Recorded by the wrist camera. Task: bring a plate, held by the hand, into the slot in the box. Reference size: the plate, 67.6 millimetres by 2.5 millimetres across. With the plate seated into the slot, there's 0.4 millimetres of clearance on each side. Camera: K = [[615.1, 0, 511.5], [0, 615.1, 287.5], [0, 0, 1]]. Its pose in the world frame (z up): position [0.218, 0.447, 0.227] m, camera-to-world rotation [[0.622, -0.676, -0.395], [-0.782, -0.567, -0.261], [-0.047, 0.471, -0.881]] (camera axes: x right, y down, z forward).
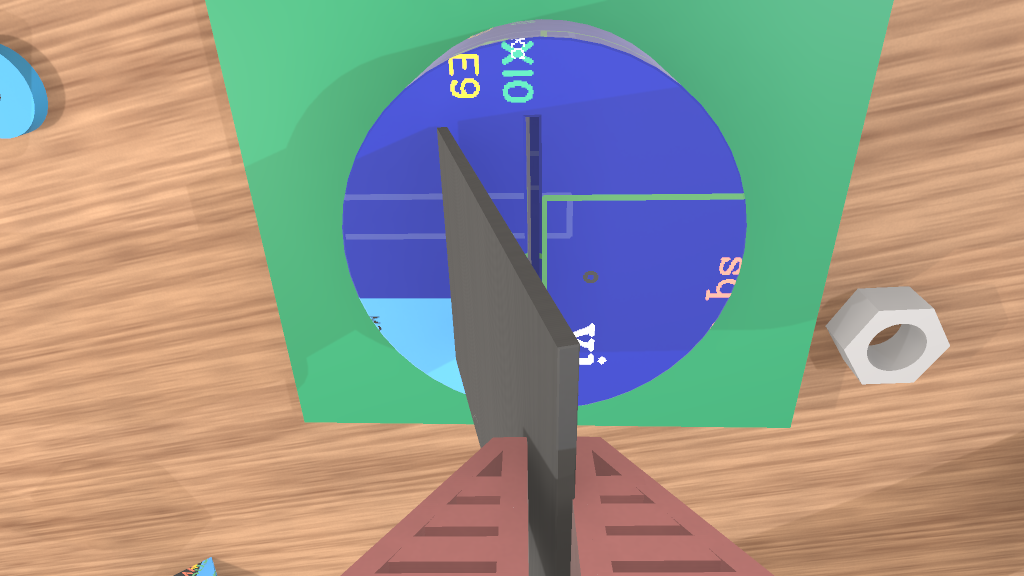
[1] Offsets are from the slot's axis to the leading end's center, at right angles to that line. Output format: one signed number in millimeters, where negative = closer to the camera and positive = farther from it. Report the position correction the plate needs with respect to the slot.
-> -5
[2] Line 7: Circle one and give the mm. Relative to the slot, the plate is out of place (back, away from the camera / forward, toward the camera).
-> Back, away from the camera, 5 mm
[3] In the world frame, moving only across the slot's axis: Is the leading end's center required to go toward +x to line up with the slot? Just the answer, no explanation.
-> Yes
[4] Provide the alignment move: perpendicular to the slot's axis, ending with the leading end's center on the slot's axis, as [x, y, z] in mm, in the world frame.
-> [14.7, -16.0, 0.0]
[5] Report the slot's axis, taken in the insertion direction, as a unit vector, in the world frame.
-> [0.00, 0.00, -1.00]
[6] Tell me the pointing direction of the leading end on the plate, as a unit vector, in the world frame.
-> [-0.17, 0.22, -0.96]
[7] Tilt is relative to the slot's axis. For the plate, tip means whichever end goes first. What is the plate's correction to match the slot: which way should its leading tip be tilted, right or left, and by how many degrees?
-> Right, 16 degrees
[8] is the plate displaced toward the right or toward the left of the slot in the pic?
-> toward the left
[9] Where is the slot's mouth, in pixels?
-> (533, 247)
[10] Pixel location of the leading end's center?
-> (451, 254)
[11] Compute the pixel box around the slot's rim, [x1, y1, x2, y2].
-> [525, 117, 539, 353]
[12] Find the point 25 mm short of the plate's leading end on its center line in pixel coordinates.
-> (468, 298)
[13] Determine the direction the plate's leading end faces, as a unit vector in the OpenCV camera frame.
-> [-0.23, -0.46, 0.86]
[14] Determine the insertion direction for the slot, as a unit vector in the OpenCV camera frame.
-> [0.05, -0.47, 0.88]
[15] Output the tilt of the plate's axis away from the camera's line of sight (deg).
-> 26
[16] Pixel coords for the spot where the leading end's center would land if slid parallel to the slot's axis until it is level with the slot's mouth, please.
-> (452, 250)
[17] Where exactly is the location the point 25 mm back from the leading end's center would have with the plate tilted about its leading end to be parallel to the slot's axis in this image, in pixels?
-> (437, 300)
